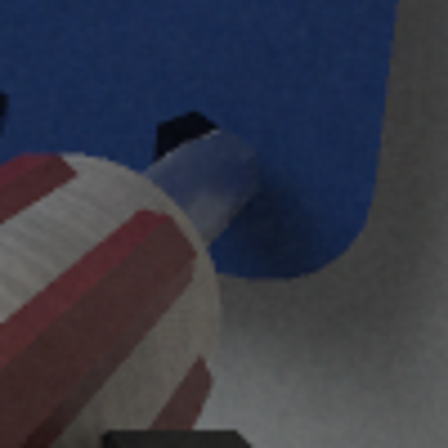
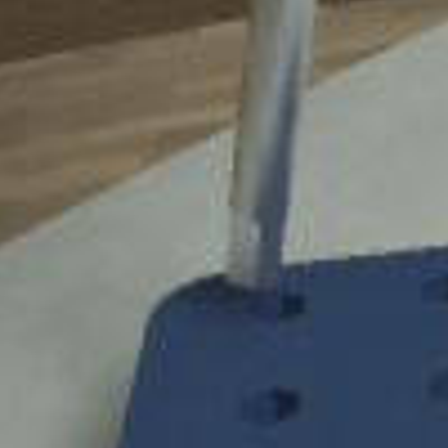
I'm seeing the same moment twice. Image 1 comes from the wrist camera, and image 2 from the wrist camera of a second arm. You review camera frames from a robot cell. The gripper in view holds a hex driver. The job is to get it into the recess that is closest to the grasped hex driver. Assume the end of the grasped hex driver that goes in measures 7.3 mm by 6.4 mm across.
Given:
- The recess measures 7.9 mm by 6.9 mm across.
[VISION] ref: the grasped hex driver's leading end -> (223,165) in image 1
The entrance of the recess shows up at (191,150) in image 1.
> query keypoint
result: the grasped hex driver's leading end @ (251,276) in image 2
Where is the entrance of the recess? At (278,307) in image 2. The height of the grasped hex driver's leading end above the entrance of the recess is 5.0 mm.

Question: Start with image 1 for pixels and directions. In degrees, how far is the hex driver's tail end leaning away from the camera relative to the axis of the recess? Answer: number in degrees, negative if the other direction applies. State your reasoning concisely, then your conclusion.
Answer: Tip at (223,165)
50 mm back along its center line: (112,265)
If it were straight, that would be at (302,369)
The difference has a component of 138.4 px closer to the camera
At about 15.36 px/mm, that's 138.4 / 15.36 = 9.0 mm
Its tail end leans asin(9.0 / 50) = 10° that way, so its tip points farther from the camera
Answer: -10
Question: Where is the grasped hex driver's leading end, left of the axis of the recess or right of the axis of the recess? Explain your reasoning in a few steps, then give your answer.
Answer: Tip at (223,165), recess at (191,150)
Gap along the axis ≈ 5.0 mm
Pushed straight in, it lands at (218,151)
Its miss has a component of 24.5 px right
Scale that way ≈ 10.46 px/mm
Offset = 24.5 / 10.46 = 2.3 mm
Answer: right
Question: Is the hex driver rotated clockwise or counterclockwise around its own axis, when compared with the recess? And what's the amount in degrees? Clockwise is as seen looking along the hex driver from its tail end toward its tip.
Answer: counterclockwise, 7°
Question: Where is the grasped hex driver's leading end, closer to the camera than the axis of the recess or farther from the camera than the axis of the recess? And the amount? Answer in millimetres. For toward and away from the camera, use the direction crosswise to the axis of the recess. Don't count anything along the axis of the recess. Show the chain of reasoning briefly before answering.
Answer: Image 1: tip at (223,165), recess at (191,150)
Image 2: tip at (251,276), recess at (278,307)
Let g be the gap along the axis, d the offset away from image 1's camera, and s the offset to the right in image 1
s ≈ 2.3 mm
In image 1 it looks 2.0 mm out along the axis: 0.26 g + 0.97 d - 0.02 s = 2.0
In image 2 it looks 4.4 mm out along the axis: 0.87 g + 0.46 d - 0.15 s = 4.4
Solving: g = 5.1 mm, d = 0.8 mm
Answer: farther, 0.8 mm
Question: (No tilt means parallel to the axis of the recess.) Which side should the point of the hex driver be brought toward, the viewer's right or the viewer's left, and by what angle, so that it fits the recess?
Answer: The viewer's left, 11°
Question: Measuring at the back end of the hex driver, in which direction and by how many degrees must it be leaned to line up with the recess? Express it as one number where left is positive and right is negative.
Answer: -11°
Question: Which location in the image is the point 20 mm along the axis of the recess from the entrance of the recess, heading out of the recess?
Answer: (211,210)
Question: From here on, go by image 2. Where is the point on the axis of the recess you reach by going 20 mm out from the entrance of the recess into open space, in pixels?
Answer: (251,162)
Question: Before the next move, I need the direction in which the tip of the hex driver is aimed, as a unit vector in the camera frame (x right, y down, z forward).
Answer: [-0.18, 0.78, 0.60]
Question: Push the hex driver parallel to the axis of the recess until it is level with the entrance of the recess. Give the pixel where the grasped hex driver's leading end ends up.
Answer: (258,311)
